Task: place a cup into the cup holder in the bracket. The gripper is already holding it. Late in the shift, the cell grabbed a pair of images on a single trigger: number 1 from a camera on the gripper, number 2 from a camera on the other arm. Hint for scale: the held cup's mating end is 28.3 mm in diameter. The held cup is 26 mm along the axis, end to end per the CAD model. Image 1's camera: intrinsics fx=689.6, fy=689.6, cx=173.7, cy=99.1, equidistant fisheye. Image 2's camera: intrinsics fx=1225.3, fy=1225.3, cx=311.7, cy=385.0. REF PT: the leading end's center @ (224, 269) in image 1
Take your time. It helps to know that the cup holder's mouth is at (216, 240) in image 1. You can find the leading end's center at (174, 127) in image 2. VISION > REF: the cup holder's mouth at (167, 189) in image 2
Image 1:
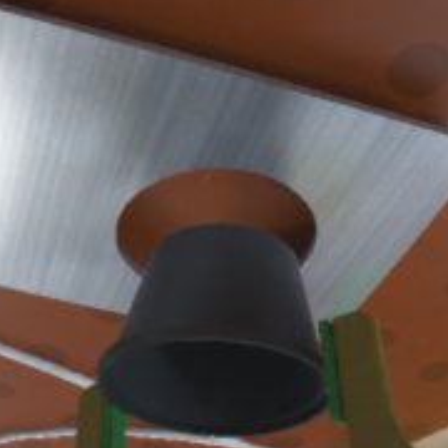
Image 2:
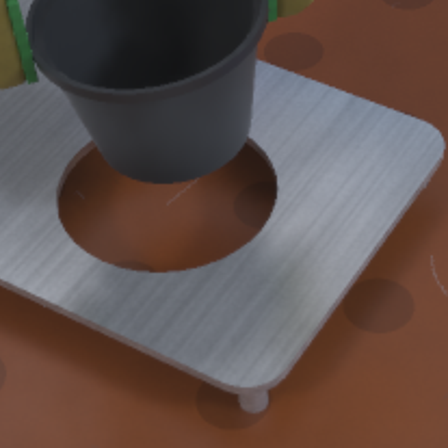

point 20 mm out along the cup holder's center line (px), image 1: (217, 321)
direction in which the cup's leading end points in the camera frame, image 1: [0.10, -0.65, 0.75]
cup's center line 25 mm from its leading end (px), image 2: (147, 16)
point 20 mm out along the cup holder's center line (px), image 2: (155, 107)
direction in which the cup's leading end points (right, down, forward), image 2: [0.09, 0.57, 0.82]
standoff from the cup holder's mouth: 11.3 mm
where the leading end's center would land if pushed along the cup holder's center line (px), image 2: (180, 173)
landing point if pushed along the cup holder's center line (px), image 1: (223, 225)
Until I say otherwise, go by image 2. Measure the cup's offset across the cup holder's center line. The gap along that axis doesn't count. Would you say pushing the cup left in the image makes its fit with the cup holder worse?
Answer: No
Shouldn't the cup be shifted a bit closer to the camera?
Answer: Yes
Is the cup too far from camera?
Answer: Yes
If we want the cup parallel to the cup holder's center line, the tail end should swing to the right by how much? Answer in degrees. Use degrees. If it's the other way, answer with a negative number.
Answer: 5
